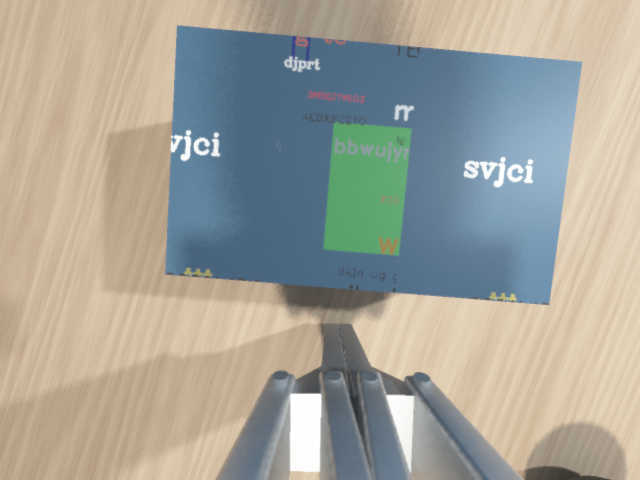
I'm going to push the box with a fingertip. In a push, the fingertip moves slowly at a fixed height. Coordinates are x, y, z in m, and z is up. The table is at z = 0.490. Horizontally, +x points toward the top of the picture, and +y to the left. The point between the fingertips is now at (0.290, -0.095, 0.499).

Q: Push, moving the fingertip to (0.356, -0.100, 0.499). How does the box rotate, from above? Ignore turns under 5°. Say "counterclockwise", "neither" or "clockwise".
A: neither
